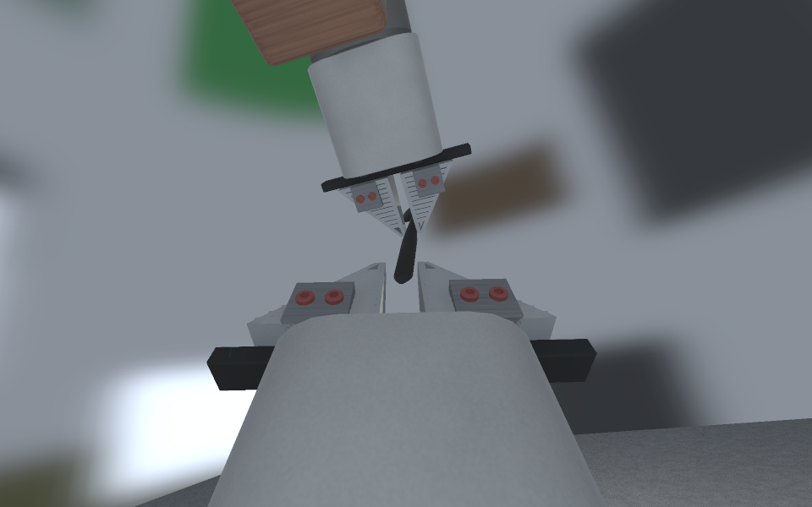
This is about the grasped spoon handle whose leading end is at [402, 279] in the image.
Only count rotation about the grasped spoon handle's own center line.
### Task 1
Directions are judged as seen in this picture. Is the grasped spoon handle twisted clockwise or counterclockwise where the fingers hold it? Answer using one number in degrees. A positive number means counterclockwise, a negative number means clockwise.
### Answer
18
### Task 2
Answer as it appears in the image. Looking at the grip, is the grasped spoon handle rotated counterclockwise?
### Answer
Yes
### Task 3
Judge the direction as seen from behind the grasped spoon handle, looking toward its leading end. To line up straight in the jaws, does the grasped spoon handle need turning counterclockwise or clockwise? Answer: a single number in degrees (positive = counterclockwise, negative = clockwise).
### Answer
18
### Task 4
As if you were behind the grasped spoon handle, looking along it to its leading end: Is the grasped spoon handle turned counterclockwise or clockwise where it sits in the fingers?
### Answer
Clockwise
